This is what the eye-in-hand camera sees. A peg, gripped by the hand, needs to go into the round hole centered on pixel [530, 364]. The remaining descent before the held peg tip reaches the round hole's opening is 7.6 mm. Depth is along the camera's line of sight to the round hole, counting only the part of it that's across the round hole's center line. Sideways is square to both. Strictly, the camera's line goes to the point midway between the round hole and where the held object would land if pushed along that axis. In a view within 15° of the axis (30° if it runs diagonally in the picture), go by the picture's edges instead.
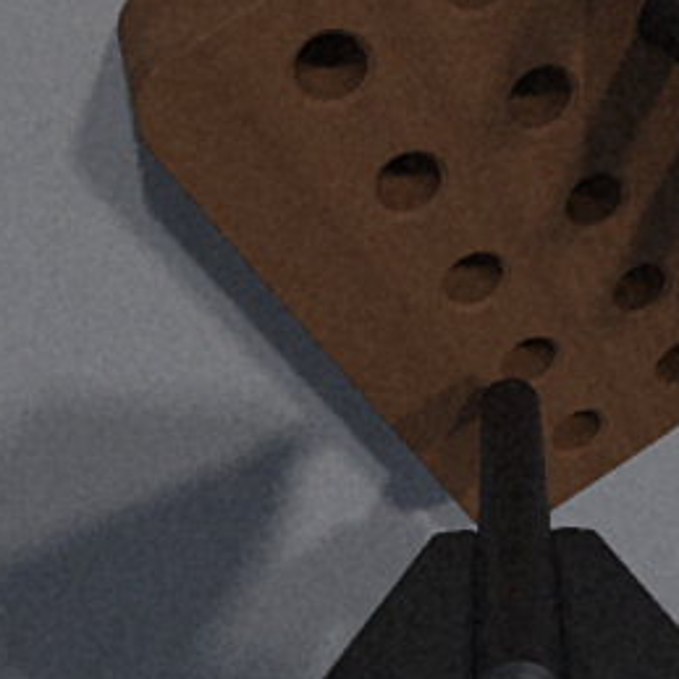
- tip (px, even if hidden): (510, 401)
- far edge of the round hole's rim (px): (540, 381)
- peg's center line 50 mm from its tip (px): (518, 661)
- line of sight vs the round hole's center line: 48°
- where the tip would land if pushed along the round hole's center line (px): (489, 364)
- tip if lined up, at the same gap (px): (553, 401)
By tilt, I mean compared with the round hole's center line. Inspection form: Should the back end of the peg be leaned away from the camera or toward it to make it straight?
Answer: The back end should be leaned 27° away from the camera.
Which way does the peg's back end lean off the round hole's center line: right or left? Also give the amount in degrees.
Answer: left, 11°
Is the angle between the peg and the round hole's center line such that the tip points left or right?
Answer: right
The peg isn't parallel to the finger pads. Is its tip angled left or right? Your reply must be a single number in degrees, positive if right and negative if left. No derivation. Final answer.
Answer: 0
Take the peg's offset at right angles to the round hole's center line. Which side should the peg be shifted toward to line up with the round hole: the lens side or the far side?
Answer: the far side
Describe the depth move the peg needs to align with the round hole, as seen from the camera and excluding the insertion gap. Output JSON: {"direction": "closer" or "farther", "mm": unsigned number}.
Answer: {"direction": "farther", "mm": 4.4}
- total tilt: 29°
